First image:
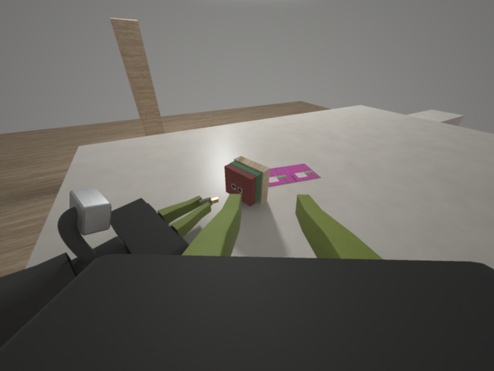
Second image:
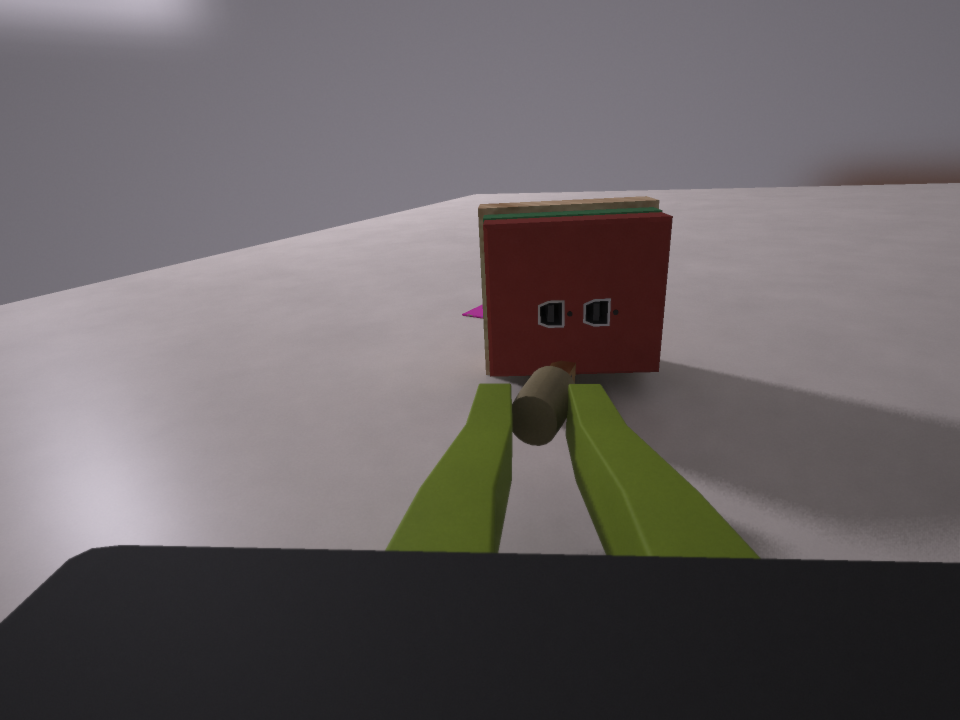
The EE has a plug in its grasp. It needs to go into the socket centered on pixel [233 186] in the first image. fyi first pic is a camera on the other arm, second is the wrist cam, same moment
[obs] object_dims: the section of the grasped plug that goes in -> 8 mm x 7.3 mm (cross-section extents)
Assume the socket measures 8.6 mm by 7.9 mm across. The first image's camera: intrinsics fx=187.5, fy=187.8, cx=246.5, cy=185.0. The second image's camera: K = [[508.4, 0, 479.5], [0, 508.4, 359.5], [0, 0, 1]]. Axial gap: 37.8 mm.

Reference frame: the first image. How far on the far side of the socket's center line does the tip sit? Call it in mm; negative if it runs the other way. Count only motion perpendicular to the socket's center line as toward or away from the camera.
+4.4

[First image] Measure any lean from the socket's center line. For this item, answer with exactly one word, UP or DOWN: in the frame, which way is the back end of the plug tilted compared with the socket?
UP

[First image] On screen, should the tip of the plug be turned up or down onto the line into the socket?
up

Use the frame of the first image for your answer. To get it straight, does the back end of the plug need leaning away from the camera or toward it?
Toward the camera

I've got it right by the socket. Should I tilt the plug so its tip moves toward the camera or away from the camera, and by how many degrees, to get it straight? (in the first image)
Tip away from the camera, 15°

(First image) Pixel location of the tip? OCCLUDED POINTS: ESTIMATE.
(217, 199)

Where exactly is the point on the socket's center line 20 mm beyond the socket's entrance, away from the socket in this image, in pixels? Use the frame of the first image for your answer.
(225, 191)

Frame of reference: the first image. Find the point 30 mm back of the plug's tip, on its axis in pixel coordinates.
(200, 204)

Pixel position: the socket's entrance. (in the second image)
(551, 314)

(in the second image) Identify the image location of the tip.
(563, 372)

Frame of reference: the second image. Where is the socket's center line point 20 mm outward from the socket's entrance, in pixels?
(556, 332)

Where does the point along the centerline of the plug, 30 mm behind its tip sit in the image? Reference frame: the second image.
(533, 419)

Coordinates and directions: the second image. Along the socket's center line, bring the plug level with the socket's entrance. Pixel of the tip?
(552, 331)

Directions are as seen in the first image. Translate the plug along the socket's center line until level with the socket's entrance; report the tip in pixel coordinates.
(233, 189)
